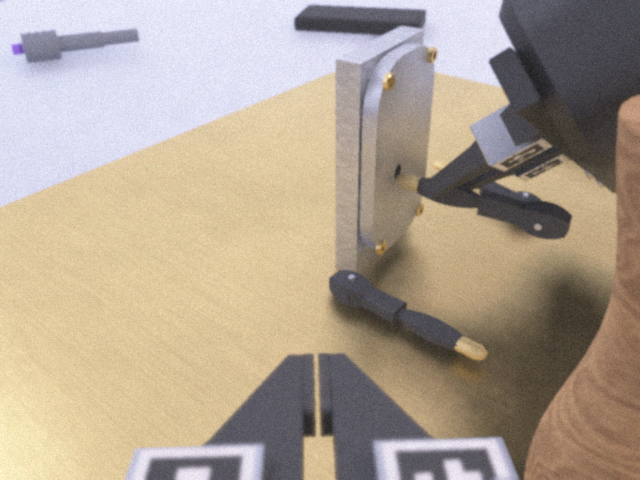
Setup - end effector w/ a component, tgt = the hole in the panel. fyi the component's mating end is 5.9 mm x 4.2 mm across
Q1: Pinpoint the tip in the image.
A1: (397,179)

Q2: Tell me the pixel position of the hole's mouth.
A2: (397,172)

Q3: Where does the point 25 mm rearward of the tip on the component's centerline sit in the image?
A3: (462,197)

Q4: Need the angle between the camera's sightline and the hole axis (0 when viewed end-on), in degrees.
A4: 67

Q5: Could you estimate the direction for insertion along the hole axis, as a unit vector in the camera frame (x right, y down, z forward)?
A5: [-0.83, -0.29, 0.47]

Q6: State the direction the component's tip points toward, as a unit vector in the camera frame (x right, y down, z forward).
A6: [-0.83, -0.29, 0.47]

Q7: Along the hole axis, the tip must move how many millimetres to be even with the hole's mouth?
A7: 0.2 mm

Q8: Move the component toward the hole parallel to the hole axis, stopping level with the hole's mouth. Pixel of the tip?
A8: (397,179)

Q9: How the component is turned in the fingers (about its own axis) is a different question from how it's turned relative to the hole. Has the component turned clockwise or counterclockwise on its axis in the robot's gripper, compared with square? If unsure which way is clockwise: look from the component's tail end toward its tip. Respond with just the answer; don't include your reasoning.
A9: counterclockwise

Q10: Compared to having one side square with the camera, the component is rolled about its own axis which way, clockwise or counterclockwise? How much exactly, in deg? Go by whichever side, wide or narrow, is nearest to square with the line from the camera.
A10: Can't tell exactly from this view: somewhere between 11° counterclockwise and 40° counterclockwise. I'd look again from closer, or from another side.

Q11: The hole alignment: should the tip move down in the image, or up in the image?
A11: up

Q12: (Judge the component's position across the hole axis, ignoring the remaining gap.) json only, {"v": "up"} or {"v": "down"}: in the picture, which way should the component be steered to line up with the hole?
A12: {"v": "up"}

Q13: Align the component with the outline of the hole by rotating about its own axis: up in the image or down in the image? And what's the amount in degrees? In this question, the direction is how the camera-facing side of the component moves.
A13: Can't tell exactly from this view: probably between 10° up and 19° down. A closer look or another angle would help.
